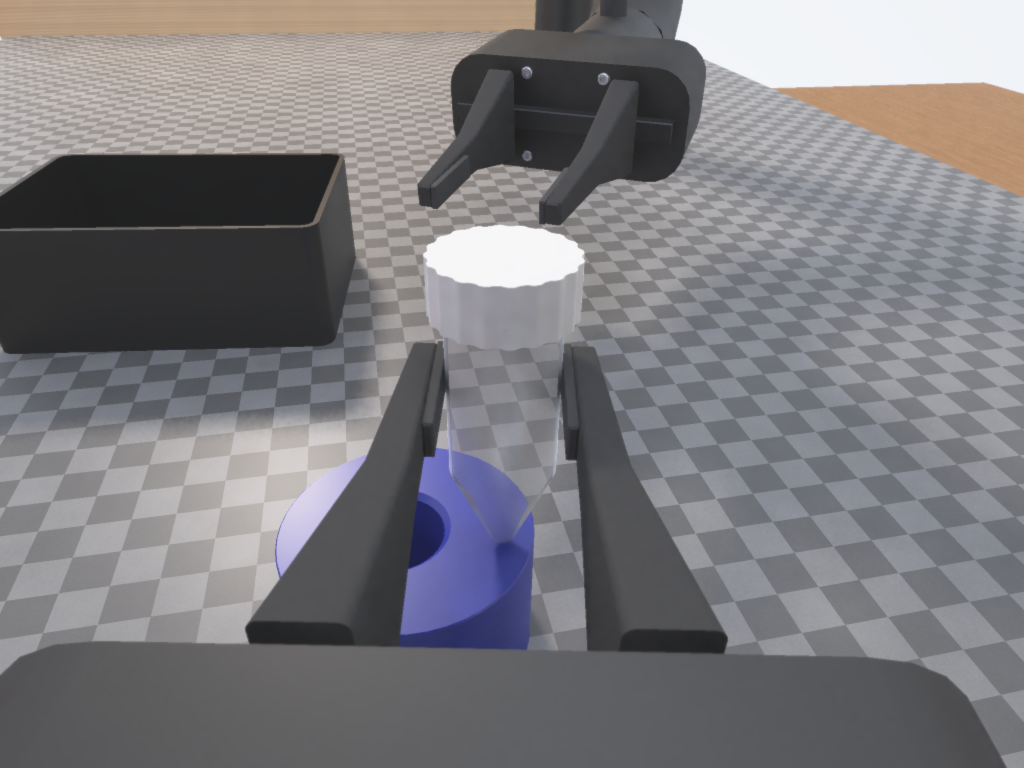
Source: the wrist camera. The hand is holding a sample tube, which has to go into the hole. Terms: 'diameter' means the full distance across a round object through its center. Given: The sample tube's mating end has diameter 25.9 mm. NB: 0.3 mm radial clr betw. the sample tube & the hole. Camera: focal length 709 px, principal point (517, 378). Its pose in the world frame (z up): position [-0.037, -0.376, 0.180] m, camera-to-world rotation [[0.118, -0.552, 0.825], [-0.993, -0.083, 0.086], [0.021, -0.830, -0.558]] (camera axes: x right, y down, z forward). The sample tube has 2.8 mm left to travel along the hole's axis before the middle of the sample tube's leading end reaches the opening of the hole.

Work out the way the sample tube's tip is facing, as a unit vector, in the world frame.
[-0.03, -0.01, -1.00]
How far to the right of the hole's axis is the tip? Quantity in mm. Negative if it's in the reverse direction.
28
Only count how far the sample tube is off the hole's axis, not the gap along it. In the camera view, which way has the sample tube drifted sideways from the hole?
To the right
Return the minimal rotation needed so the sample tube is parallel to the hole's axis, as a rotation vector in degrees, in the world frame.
[0, -2, 0]
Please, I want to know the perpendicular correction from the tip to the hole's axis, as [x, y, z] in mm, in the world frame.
[0.6, 29.0, 0.0]
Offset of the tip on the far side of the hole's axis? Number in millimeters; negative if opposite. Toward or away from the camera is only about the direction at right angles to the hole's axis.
-7
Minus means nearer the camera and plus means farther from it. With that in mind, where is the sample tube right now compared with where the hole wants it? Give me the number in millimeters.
-7 mm
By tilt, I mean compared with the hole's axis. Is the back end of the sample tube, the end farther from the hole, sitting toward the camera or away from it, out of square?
Away from it
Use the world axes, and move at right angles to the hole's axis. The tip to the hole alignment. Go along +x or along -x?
+x
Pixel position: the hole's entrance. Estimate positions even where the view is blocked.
(394, 528)
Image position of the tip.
(502, 533)
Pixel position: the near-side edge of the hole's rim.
(393, 566)
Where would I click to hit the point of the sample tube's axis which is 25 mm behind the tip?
(502, 457)
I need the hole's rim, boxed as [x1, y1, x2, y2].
[343, 493, 444, 566]
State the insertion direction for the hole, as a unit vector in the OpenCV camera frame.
[-0.02, 0.83, 0.56]
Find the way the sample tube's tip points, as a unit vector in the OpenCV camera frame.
[-0.02, 0.85, 0.53]
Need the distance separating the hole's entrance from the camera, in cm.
19.5 cm
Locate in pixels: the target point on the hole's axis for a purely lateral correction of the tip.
(393, 520)
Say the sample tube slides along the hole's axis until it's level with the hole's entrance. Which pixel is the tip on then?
(502, 541)
